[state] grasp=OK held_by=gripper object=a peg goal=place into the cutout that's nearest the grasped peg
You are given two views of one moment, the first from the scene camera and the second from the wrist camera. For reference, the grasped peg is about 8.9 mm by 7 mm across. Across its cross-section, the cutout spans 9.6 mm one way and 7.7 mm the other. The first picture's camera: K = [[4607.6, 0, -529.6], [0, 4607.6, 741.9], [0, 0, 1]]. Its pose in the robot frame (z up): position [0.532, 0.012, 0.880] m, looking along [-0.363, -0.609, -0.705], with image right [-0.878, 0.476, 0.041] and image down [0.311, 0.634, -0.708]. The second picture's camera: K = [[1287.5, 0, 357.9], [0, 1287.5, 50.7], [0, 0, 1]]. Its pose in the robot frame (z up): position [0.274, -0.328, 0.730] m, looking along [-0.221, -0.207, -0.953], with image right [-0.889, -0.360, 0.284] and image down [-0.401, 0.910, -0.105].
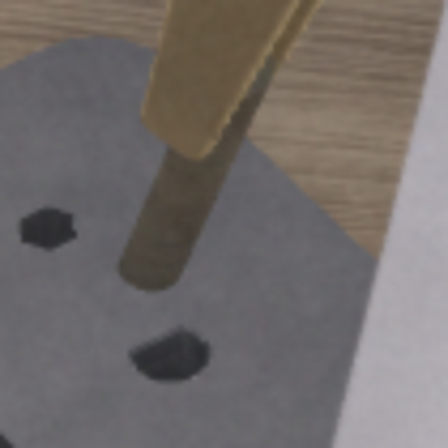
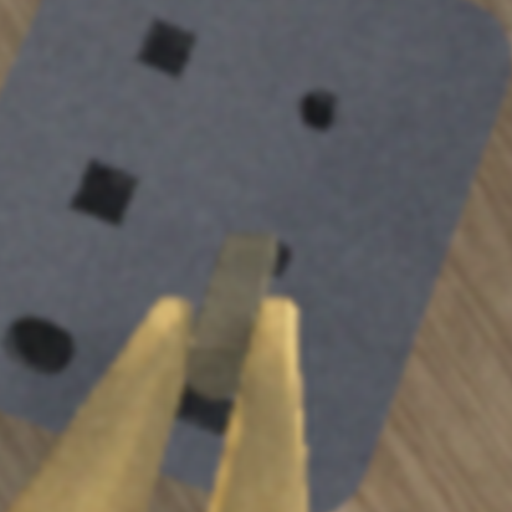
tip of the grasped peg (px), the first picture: (149,260)
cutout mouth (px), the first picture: (169,352)
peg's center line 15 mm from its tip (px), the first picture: (175,201)
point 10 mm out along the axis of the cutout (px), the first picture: (169,297)
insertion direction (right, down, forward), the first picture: [0.12, 0.64, 0.76]
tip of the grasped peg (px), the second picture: (249,246)
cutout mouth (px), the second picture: (262,255)
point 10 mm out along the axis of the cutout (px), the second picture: (265,254)
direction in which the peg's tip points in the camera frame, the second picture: [0.00, -0.17, 0.99]
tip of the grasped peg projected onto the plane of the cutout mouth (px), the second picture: (246,249)
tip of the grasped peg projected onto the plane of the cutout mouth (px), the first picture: (150,363)
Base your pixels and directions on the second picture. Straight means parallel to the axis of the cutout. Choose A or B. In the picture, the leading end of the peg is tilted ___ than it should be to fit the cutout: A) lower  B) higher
B
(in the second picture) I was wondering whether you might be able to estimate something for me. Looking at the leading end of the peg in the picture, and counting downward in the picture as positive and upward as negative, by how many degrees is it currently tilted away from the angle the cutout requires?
-20°
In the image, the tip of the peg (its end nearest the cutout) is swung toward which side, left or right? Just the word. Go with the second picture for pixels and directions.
right
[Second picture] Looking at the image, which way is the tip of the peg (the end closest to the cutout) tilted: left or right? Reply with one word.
right
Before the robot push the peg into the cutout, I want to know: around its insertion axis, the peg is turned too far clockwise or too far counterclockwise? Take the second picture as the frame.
Too far counterclockwise
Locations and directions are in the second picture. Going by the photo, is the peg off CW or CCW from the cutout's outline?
It's off 22° CCW.
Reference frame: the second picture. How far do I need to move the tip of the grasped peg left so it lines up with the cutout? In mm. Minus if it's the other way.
-3
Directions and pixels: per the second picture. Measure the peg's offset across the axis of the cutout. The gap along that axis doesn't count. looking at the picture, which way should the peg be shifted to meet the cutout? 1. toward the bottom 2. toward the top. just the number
1
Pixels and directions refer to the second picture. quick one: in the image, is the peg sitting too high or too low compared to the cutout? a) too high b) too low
a
